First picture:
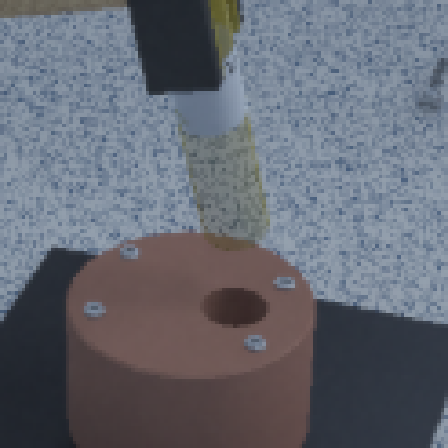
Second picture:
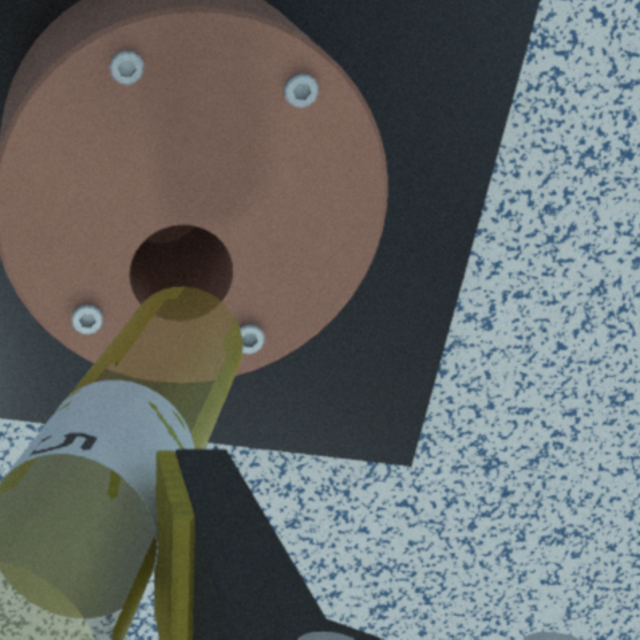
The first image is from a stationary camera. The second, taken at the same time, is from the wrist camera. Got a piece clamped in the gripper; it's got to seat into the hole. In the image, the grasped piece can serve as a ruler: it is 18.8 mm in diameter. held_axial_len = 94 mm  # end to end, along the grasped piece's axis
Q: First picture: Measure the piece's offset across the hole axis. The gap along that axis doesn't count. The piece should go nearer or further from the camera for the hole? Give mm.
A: Further, 2 mm.
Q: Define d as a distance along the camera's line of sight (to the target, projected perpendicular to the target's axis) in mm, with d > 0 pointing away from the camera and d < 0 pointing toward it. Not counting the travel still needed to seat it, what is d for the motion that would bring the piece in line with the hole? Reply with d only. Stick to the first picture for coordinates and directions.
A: 2
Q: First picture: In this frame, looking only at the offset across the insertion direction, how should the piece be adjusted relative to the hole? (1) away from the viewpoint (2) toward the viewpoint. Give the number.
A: 1
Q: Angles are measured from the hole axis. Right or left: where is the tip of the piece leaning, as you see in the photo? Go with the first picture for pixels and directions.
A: right
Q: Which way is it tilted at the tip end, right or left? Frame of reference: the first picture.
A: right
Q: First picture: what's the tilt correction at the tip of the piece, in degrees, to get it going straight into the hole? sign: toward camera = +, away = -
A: +16°
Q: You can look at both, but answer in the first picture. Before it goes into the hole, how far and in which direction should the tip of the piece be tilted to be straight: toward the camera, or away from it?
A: 16° toward the camera
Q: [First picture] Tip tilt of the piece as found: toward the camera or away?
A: As found, the tip is tilted 16° away from the camera.
